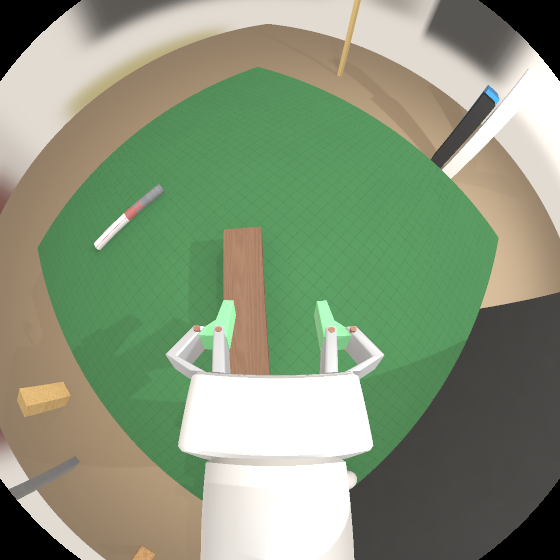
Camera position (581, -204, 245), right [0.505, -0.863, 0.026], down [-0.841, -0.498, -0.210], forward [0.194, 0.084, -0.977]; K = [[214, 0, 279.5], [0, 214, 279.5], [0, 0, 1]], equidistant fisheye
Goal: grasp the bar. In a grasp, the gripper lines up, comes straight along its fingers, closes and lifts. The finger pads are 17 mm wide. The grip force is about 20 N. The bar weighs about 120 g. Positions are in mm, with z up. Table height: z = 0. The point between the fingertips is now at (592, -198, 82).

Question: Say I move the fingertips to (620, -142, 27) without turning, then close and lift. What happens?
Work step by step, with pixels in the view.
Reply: Open fingertips: (215, 262) and (272, 262)
Their height above the table: 27 mm
Way in: clear.
The fingers overlap it by 14 mm from their tips.
Width at the pads: 42 mm
Once gripped, the pads press on it about 5° from head-on.
Weight: about 120 g
Center of mass: (245, 303)
The pads can hold that.
Answer: It's held firmly, and lifts cleanly.
